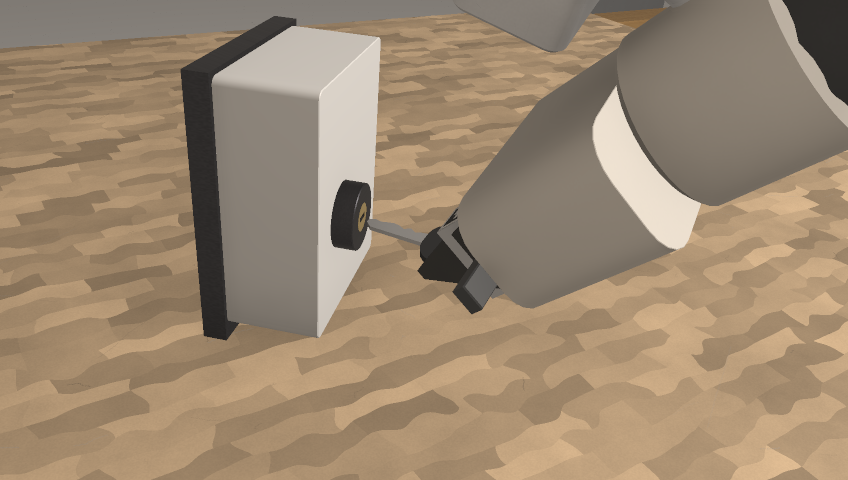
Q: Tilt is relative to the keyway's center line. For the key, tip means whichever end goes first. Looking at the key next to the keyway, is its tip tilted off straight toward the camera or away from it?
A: Its tip is tilted off away from the camera.
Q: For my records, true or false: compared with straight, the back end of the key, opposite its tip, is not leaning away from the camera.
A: True
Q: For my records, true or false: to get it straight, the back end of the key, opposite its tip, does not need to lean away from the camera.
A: False
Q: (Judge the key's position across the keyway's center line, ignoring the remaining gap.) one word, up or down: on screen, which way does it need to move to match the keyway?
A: up
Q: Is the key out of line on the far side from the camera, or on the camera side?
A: On the far side from the camera, 4.7 mm.
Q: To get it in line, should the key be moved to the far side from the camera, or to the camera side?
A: To the camera side, 4.7 mm.
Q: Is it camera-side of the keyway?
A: No.
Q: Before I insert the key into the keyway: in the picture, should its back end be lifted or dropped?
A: Lifted
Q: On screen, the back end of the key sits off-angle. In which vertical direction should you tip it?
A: Up
